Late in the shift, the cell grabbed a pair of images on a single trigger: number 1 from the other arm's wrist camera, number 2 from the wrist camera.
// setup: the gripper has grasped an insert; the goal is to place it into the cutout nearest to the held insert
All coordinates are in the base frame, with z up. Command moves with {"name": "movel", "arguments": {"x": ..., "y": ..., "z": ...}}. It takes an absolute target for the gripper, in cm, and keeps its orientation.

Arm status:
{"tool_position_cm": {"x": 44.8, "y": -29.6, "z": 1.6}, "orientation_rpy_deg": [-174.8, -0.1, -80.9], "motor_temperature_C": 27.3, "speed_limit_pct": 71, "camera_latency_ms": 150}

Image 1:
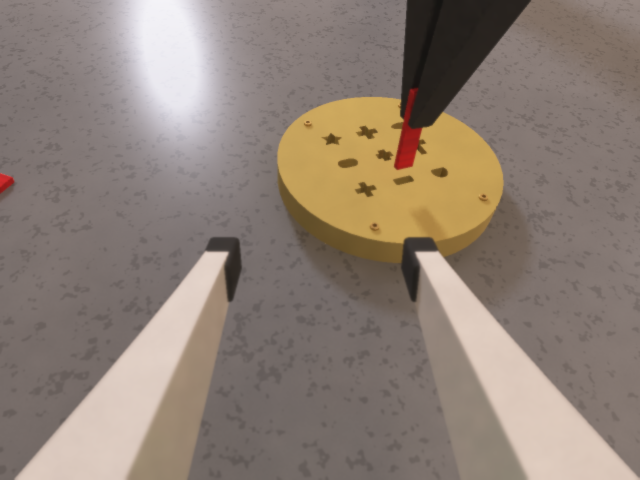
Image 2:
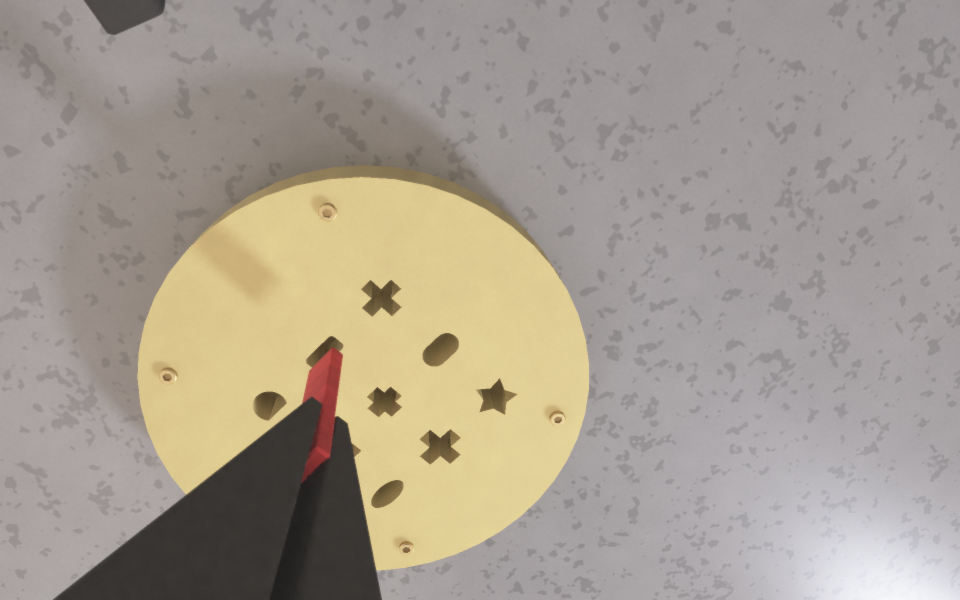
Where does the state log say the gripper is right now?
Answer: {"x": 44.8, "y": -29.6, "z": 1.6}
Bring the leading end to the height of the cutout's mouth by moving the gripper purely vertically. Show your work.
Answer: Now at {"x": 44.8, "y": -29.6, "z": 1.6}
Move by {"x": 0.0, "y": 0.0, "z": -1.0}
x: 44.8 + 0.0 = 44.8
y: -29.6 + 0.0 = -29.6
z: 1.6 - 1.0 = 0.6
So: {"name": "movel", "arguments": {"x": 44.8, "y": -29.6, "z": 0.6}}
